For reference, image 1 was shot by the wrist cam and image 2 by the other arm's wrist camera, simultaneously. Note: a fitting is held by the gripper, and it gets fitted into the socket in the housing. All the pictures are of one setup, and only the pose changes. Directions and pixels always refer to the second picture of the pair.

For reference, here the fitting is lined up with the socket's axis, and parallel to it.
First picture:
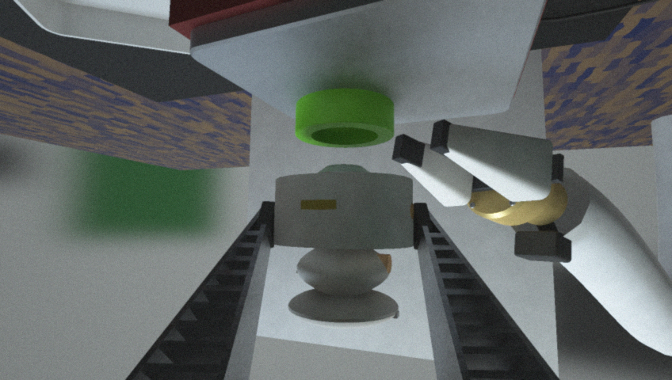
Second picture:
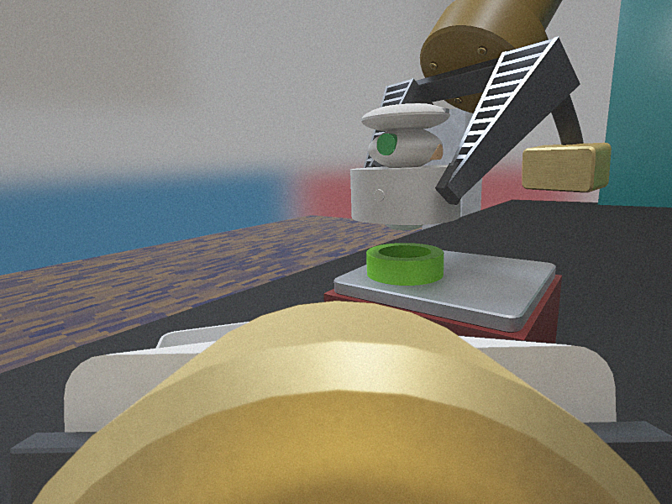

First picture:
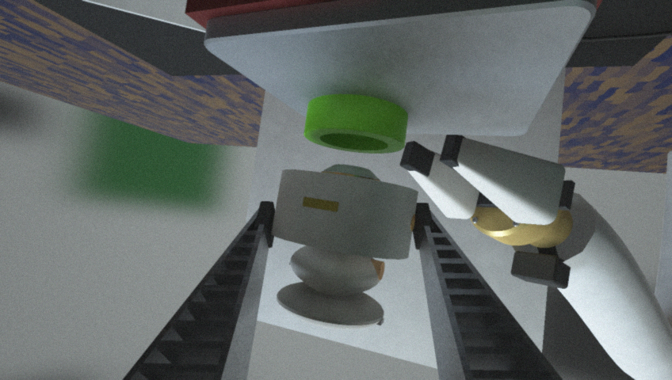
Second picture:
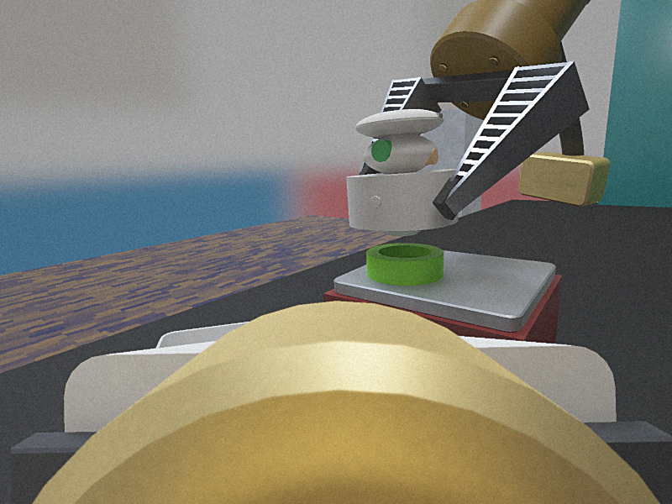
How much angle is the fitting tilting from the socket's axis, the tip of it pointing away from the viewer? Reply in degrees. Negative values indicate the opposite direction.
-0.8
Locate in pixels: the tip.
(402, 233)
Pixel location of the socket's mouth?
(404, 251)
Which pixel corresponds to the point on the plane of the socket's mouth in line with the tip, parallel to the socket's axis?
(402, 252)

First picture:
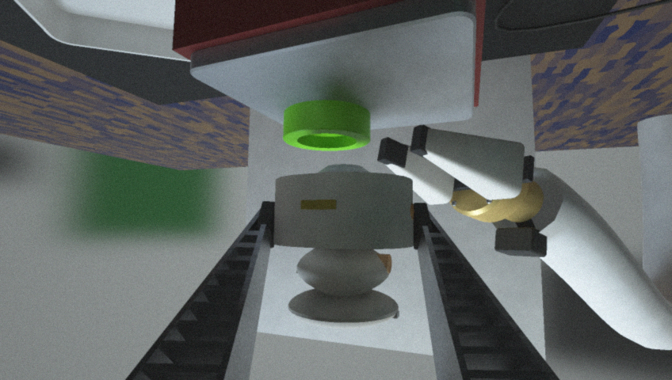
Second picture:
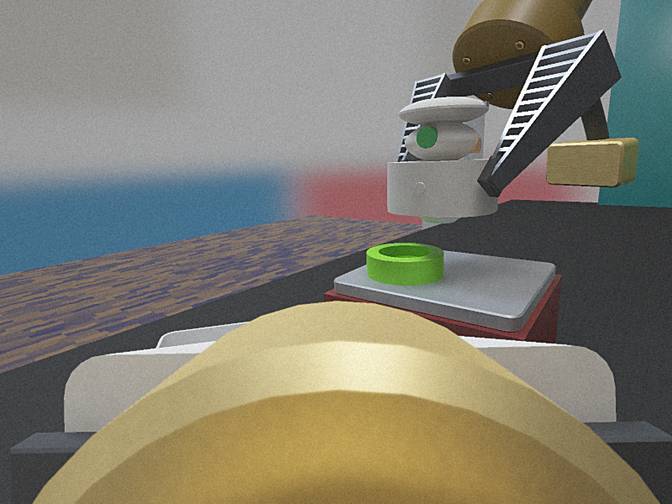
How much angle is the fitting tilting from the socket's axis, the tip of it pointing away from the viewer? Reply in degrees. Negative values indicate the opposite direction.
0.0
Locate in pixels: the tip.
(440, 221)
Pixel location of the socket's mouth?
(404, 251)
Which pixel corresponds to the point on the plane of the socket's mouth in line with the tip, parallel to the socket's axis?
(439, 248)

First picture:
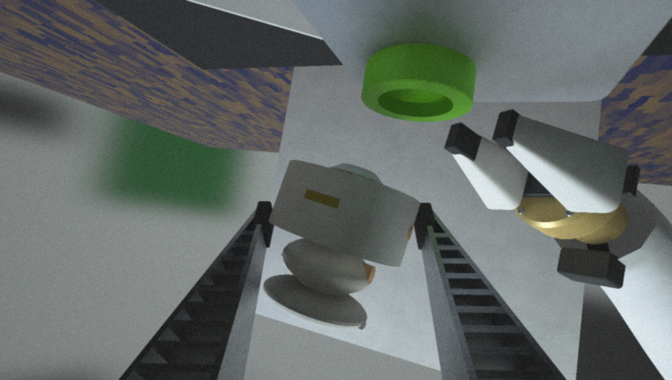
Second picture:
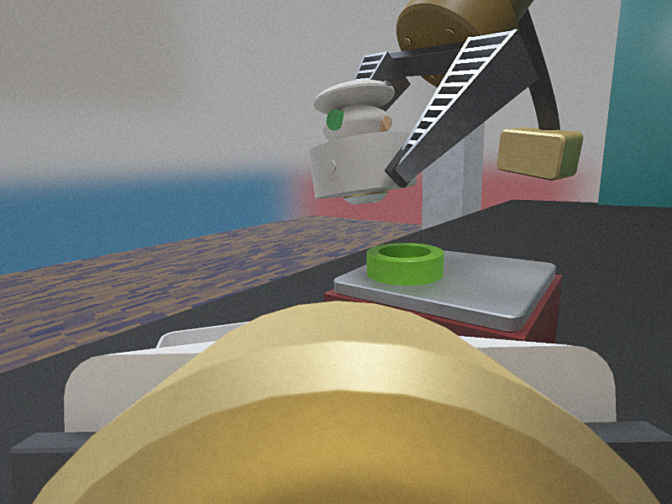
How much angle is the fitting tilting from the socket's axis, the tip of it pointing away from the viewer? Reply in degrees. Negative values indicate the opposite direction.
-7.4
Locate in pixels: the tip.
(366, 202)
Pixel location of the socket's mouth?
(404, 251)
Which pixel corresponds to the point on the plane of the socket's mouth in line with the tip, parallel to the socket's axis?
(367, 249)

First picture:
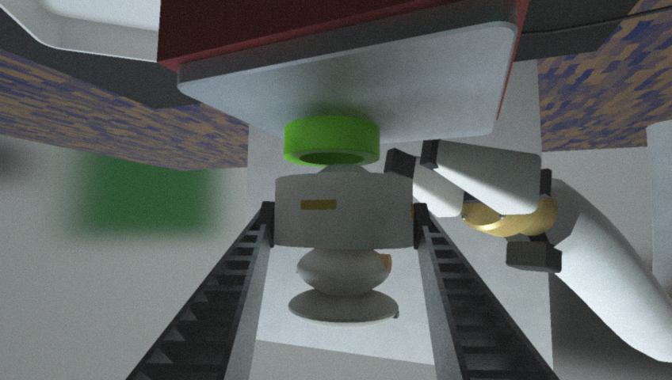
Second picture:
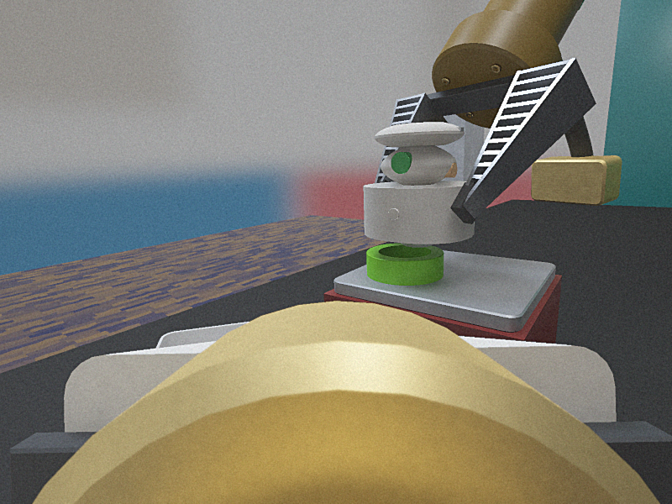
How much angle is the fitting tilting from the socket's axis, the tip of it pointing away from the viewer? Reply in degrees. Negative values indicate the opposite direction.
0.0
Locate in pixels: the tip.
(417, 244)
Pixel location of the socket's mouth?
(404, 251)
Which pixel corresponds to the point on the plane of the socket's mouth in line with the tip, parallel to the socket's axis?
(417, 251)

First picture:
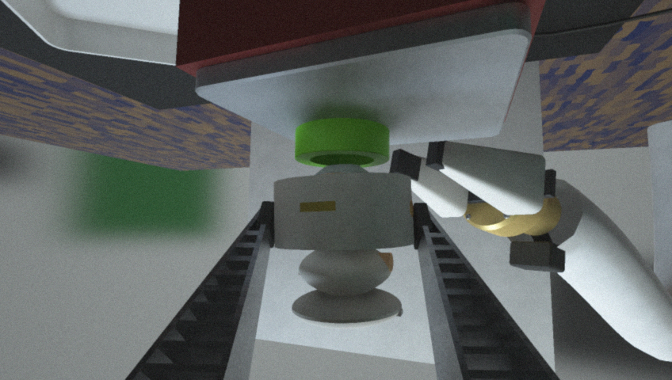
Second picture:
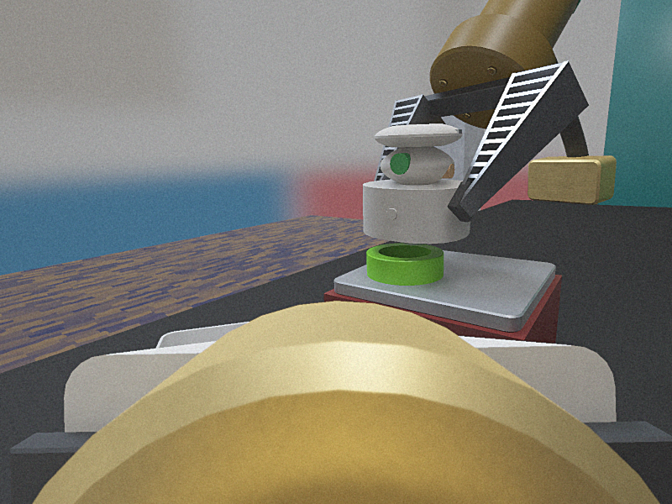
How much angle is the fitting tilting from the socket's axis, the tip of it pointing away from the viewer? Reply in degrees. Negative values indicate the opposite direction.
2.2
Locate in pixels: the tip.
(414, 241)
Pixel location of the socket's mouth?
(404, 251)
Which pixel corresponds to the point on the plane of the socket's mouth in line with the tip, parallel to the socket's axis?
(414, 249)
